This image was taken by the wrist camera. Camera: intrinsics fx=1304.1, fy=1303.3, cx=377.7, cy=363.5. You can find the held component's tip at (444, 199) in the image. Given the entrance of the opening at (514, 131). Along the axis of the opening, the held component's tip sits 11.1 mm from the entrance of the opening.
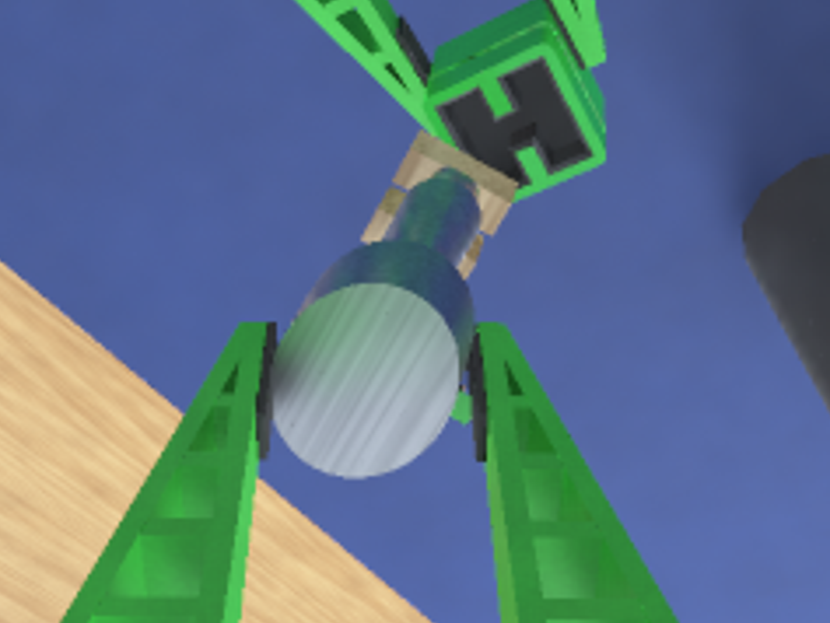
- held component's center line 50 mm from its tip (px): (380, 344)
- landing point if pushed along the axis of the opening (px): (450, 167)
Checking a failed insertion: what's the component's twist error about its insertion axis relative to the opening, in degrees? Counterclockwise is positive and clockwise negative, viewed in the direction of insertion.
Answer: 35°
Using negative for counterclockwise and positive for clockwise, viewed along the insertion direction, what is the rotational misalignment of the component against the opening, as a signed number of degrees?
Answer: -35°
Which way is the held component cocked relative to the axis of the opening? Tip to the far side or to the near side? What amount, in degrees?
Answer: far side, 6°
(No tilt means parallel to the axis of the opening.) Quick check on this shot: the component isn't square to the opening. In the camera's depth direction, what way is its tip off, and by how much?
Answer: Away from the camera, 6°
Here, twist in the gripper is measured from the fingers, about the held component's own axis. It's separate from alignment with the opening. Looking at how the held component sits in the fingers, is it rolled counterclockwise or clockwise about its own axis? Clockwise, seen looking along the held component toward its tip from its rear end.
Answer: clockwise
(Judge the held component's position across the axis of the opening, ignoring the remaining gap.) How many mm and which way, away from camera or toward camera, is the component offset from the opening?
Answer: 8 mm away from the camera.
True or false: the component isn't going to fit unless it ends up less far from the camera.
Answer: True
